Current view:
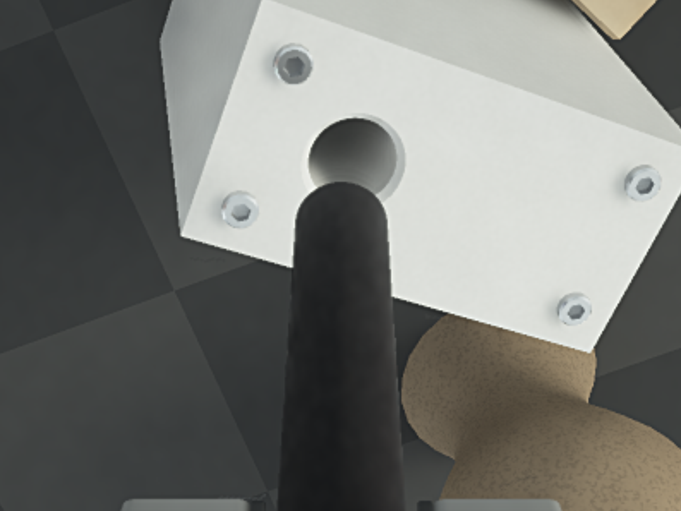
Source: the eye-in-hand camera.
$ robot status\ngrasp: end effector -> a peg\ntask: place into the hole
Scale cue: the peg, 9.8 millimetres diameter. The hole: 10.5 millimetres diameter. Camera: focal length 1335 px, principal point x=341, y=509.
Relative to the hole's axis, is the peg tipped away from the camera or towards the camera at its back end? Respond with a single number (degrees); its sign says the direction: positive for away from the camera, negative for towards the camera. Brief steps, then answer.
Tip at x=341, y=221
30 mm back along its center line: x=341, y=369
If it were straight, that would be at x=389, y=372
The difference has a component of 16.1 px towards the camera
At about 9.43 px/mm, that's 16.1 / 9.43 = 1.7 mm
Its back end leans asin(1.7 / 30) = 3° that way, so its tip points away from the camera
Answer: -3
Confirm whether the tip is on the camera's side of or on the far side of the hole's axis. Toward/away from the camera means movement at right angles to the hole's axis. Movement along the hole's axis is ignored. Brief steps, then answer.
Tip at x=341, y=221, hole at x=353, y=164
Gap along the axis ≈ 15.3 mm
Pushed straight in, it lands at x=322, y=162
Its miss has a component of 12.7 px towards the camera
Scale that way ≈ 8.08 px/mm
Offset = 12.7 / 8.08 = 1.6 mm
Answer: Camera's side
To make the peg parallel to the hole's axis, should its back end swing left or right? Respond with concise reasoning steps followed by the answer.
Tip at x=341, y=221
30 mm back along its center line: x=341, y=369
If it were straight, that would be at x=389, y=372
The difference has a component of 44.4 px left
At about 11.28 px/mm, that's 44.4 / 11.28 = 3.9 mm
Its back end leans asin(3.9 / 30) = 7° that way, so its tip points right
Answer: Right
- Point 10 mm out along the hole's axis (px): x=367, y=202
